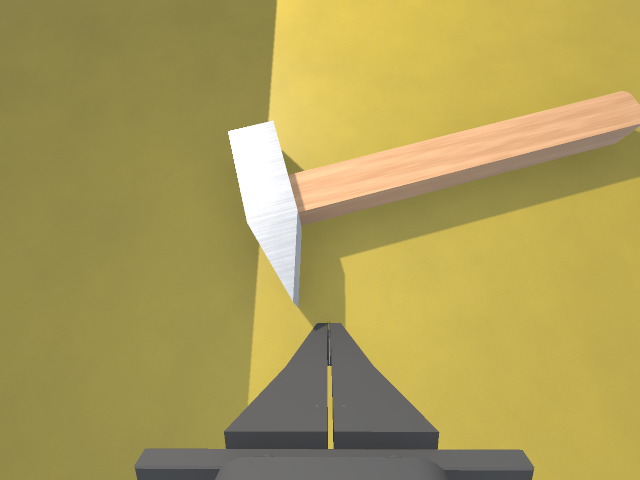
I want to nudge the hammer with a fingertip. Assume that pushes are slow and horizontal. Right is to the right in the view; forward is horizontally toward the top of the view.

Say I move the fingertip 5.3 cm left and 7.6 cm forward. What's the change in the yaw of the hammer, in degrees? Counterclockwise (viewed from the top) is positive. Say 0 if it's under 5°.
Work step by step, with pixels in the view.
The push goes from (328, 326) to (245, 203).
In the view, it goes mostly up.
The center of mass is at (294, 193). Projected to the push's height, it's at (295, 199).
The push's line passes left of the center of mass.
Pushing up, left of the center of mass, turns it clockwise.
Answer: -47

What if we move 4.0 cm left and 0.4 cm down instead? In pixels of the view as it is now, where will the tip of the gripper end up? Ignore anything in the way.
(257, 327)

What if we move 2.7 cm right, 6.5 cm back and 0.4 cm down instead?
(384, 464)

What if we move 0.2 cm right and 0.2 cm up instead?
(332, 326)
